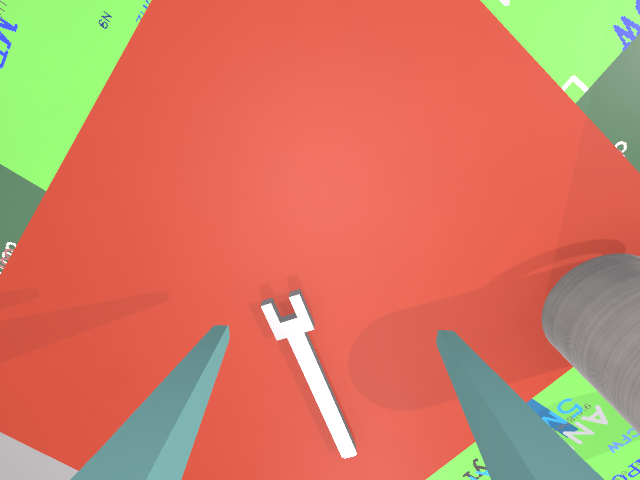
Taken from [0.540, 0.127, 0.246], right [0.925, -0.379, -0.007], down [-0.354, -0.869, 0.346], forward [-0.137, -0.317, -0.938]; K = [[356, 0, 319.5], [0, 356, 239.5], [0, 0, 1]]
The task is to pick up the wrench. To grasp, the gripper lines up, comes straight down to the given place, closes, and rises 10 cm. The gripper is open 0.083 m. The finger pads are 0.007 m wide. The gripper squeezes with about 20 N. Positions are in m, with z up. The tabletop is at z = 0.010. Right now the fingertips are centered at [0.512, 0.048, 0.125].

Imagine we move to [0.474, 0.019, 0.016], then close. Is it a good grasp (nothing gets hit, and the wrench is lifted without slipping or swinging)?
No
